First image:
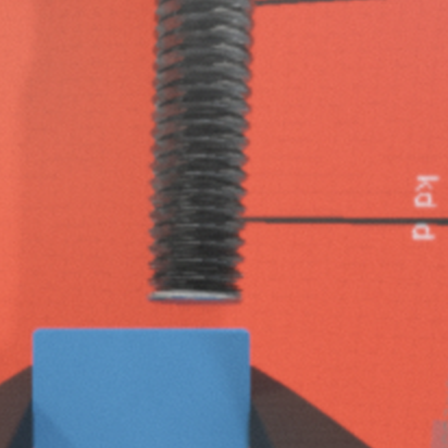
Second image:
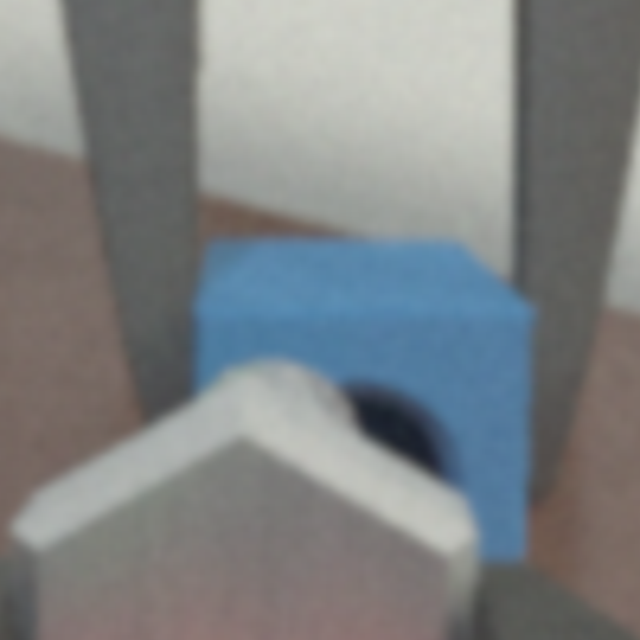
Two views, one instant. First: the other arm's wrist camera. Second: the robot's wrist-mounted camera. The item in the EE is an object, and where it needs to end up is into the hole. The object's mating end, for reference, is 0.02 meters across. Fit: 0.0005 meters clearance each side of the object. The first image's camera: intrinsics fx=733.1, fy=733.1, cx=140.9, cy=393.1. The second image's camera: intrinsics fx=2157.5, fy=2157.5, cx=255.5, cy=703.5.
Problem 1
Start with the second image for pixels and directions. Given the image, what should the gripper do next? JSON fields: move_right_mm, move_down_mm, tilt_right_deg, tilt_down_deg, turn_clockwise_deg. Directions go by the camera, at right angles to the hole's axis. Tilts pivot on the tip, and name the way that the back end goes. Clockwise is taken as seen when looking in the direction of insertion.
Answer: {"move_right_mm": 10.1, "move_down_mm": 6.1, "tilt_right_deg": 2, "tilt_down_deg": 2, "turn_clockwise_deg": 0}
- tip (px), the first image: [194, 302]
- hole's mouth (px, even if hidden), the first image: [143, 334]
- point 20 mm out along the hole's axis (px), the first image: [143, 237]
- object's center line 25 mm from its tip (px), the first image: [199, 175]
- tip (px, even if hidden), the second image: [271, 446]
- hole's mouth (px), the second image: [356, 488]
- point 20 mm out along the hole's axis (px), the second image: [365, 525]
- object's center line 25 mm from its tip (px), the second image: [266, 481]
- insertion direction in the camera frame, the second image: [0.00, -0.29, 0.96]
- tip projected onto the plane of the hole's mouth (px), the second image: [270, 437]
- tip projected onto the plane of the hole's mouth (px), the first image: [194, 333]
